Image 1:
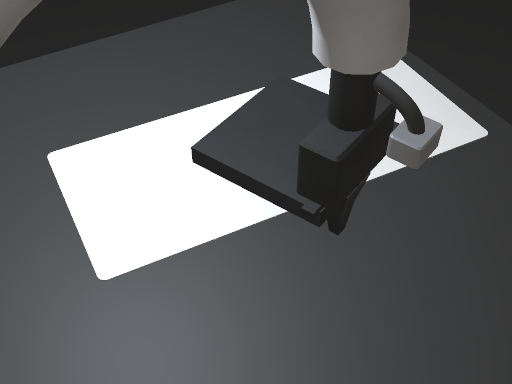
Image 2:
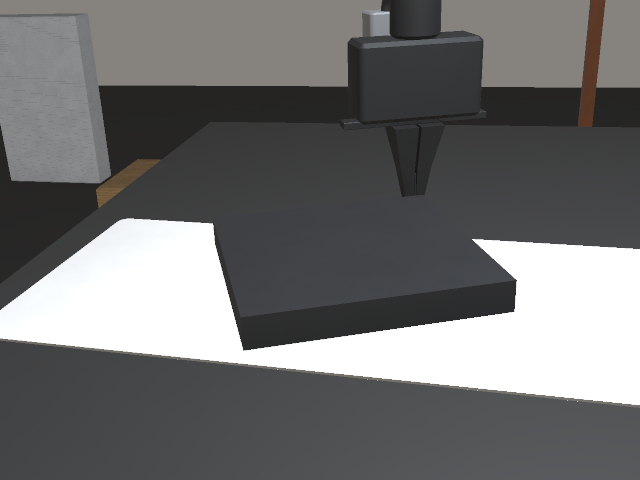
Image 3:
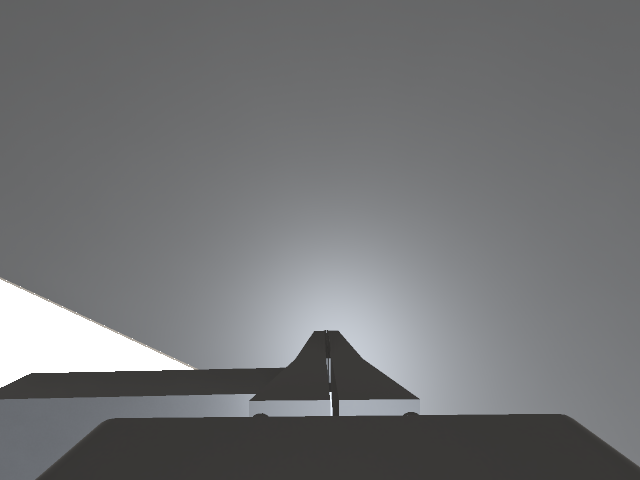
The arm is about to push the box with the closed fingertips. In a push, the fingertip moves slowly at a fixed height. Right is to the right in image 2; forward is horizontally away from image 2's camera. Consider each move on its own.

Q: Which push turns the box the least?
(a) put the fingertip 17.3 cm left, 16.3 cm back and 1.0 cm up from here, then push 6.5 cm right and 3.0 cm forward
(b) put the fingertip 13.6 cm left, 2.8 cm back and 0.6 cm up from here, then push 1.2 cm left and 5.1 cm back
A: (a)
